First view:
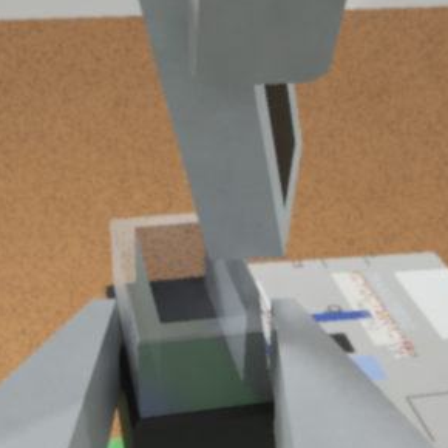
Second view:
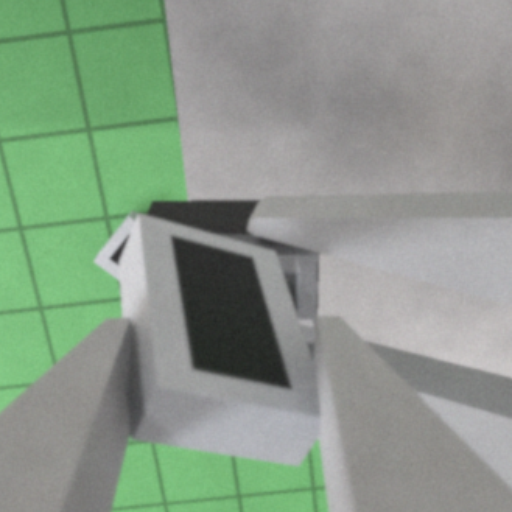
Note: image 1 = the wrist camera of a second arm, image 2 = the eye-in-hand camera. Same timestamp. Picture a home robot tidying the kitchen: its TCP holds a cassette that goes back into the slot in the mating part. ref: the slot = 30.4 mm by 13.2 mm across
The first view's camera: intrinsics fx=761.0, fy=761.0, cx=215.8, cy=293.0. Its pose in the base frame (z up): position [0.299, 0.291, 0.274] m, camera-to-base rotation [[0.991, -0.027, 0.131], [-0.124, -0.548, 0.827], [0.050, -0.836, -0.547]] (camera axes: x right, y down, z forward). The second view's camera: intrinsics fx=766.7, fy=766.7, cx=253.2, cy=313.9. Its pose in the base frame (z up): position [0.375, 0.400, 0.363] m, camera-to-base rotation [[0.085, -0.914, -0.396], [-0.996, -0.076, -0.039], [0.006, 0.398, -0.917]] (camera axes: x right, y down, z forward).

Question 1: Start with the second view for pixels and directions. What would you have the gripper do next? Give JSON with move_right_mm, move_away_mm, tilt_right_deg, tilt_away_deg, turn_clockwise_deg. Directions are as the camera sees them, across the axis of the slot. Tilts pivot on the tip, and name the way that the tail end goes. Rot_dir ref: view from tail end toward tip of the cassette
{"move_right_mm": 7.7, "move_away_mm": 12.8, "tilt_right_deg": -11, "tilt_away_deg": -14, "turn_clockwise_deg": -23}
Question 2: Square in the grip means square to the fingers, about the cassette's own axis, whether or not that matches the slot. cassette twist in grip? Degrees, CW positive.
+25°
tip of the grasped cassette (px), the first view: (258, 199)
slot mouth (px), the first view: (185, 267)
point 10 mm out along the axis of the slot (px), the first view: (185, 213)
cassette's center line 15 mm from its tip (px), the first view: (244, 125)
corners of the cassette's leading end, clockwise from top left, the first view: (237, 149), (301, 145), (284, 259), (209, 261)
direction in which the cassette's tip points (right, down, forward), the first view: [0.19, 0.68, 0.71]
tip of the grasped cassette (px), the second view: (198, 256)
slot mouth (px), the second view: (230, 301)
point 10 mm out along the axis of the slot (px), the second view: (229, 320)
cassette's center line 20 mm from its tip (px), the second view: (211, 319)
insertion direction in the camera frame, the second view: [0.00, -0.42, 0.91]
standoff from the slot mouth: 8.3 mm
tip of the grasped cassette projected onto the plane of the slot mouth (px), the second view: (200, 242)
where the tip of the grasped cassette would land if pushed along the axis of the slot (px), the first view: (255, 242)
